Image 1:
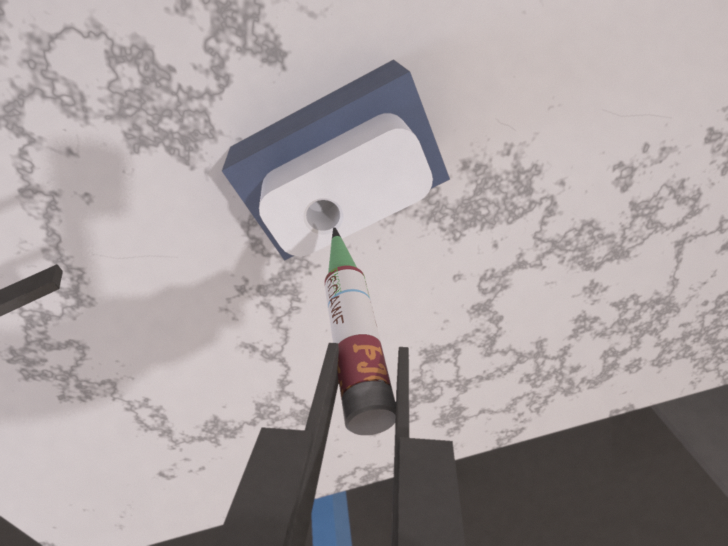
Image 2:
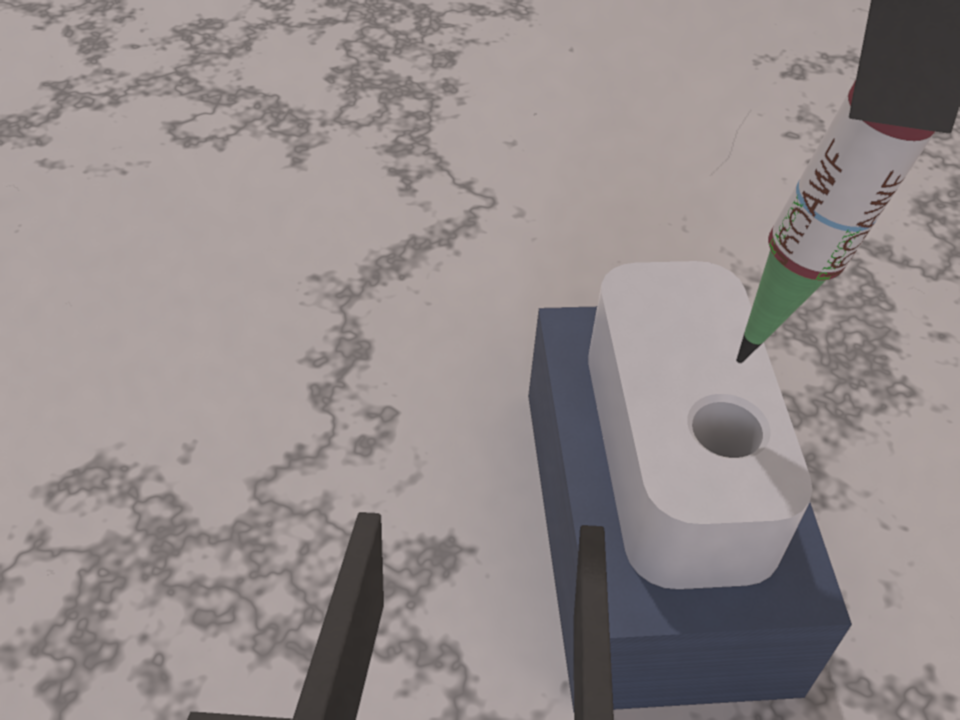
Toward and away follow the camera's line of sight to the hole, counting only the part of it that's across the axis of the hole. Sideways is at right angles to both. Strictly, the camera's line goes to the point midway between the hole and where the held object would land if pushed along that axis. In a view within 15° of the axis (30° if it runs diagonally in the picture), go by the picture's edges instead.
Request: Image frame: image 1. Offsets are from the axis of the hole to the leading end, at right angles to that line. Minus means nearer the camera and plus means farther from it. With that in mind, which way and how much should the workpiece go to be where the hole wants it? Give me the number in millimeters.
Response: +2.1 mm
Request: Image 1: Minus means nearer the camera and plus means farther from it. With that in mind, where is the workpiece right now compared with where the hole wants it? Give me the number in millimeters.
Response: -2.1 mm
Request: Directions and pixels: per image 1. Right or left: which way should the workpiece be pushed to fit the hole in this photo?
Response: It should be pushed to the left.
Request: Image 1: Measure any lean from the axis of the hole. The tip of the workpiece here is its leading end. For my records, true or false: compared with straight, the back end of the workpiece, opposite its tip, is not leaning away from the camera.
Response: False
